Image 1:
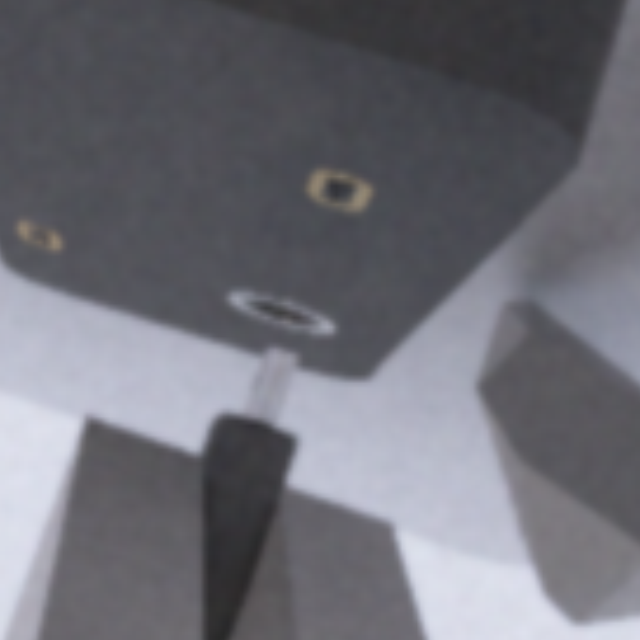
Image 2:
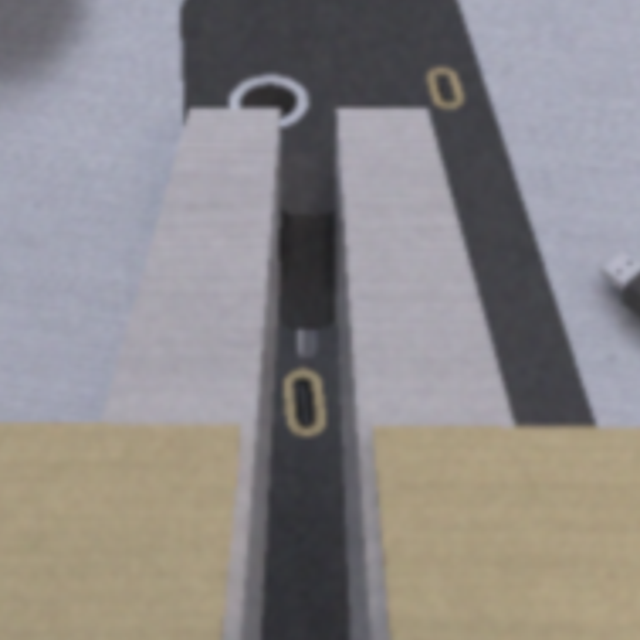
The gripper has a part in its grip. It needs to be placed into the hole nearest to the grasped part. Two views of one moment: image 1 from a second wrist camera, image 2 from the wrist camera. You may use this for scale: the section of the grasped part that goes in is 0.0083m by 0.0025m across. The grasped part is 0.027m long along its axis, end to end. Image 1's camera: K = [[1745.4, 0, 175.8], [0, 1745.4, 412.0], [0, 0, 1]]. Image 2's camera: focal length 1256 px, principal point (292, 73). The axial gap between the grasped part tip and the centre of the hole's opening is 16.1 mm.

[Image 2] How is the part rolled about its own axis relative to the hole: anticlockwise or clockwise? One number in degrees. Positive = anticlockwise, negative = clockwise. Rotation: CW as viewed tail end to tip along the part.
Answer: -6
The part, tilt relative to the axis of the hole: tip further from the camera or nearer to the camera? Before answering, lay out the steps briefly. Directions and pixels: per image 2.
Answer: If it were straight, the part would be seen about 38° from end-on
It's seen about 41° from end-on
Its tail end leans 41 - 38 = 3° further from the camera, so its tip points nearer to the camera
Final answer: Nearer
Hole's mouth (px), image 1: (339, 190)
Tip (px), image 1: (281, 352)
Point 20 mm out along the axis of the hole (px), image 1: (274, 396)
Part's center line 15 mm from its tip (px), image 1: (227, 509)
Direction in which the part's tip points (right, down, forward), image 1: [0.33, -0.94, 0.07]
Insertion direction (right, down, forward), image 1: [0.30, -0.95, 0.11]
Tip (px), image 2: (307, 334)
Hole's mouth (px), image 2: (304, 402)
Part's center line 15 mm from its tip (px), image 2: (307, 255)
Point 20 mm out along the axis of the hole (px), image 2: (301, 312)
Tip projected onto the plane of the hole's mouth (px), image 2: (309, 405)
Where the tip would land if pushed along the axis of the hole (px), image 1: (333, 187)
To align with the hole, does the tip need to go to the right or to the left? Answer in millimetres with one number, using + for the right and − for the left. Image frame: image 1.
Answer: 0.6
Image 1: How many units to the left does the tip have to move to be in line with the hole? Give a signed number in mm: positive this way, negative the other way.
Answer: -0.6
